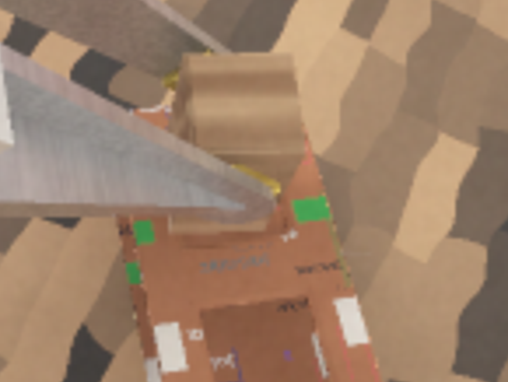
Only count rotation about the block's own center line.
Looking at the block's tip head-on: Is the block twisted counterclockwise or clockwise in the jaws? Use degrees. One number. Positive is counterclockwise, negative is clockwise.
7
